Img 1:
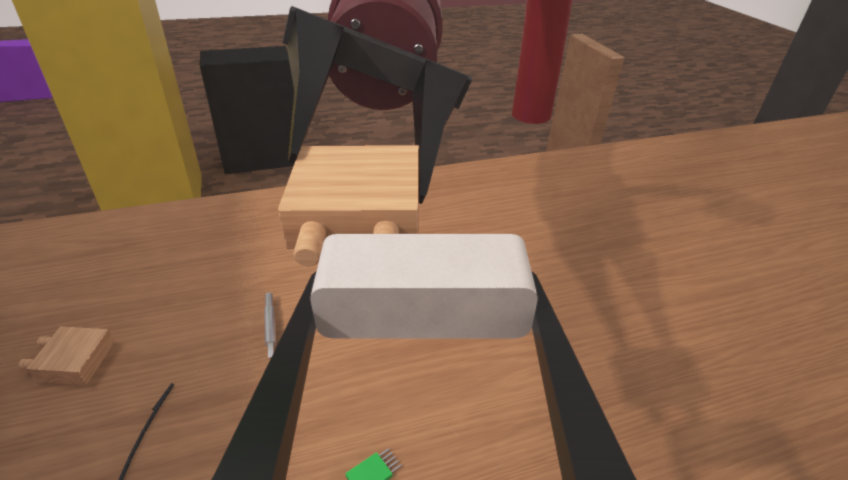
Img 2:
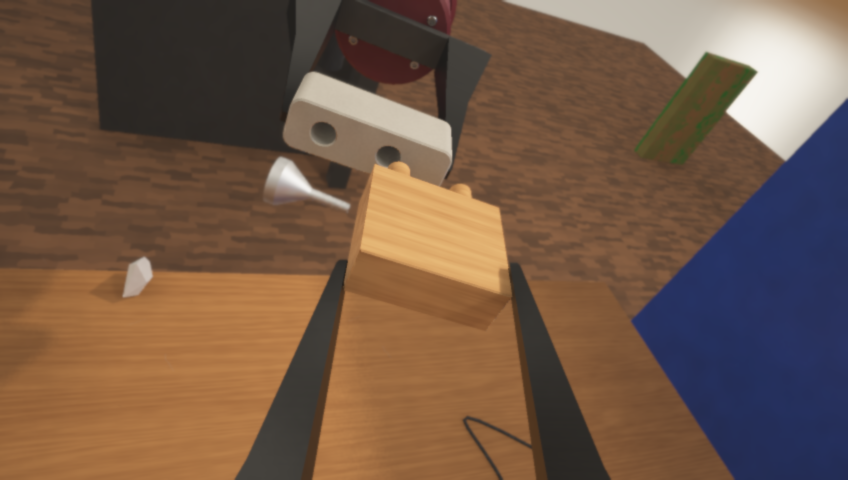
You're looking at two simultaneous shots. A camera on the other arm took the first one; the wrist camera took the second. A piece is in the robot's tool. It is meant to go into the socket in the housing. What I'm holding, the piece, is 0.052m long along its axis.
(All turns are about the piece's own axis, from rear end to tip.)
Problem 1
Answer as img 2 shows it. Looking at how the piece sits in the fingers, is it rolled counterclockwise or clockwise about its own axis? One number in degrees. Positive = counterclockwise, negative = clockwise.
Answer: -22

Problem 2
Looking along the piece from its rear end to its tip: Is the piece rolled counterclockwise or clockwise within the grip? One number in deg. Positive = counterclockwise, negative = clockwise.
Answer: -22

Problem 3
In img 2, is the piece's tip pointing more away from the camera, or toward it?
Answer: Away

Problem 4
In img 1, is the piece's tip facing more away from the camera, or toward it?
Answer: Toward
